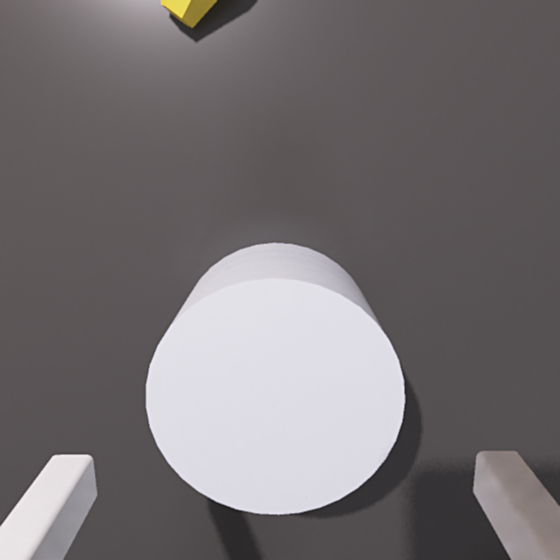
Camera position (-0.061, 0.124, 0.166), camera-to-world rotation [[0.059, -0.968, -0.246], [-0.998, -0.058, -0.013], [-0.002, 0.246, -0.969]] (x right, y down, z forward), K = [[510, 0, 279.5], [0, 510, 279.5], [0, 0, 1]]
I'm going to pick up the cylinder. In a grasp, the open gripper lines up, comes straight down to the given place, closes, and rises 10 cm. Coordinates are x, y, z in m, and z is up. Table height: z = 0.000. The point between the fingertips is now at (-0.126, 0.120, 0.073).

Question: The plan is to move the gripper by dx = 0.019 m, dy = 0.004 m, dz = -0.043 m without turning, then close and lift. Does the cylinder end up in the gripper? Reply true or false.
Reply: true

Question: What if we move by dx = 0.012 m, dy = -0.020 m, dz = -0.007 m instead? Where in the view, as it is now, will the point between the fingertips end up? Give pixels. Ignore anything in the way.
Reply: (379, 411)

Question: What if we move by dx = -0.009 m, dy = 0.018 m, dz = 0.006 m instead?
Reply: (190, 523)
